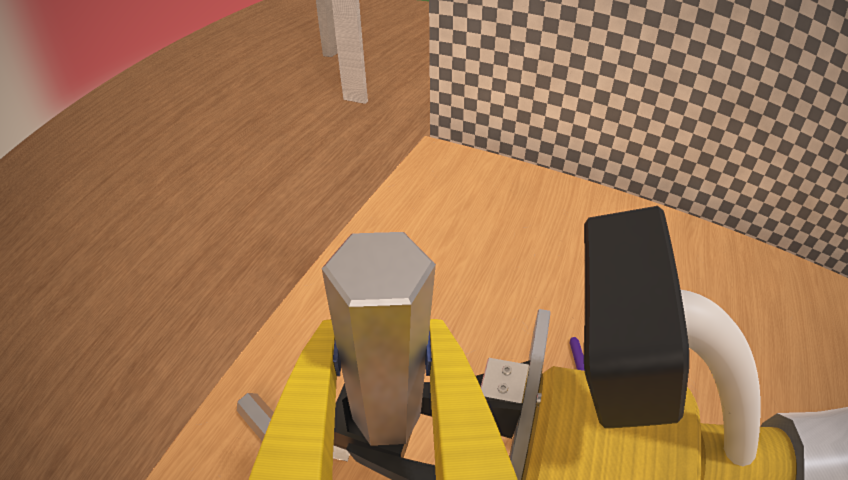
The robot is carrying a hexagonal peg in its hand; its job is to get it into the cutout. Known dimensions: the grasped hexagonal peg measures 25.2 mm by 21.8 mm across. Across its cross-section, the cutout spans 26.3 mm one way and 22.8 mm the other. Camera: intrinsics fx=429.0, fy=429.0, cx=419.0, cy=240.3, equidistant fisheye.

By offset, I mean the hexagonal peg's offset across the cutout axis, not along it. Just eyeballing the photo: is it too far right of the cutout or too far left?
It's too far right.
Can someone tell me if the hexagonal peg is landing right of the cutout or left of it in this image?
It's landing right of it.
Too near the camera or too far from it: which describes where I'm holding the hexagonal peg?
Too near the camera.
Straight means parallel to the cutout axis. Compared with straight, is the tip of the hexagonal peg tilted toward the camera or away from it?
The tip is tilted 4° toward the camera.
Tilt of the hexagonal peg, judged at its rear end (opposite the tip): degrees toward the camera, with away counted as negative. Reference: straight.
-4°
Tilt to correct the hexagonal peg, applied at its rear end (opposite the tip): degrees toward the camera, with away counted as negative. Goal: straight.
4°
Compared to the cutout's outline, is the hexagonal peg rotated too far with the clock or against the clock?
against
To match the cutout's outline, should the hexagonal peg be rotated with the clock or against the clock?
with
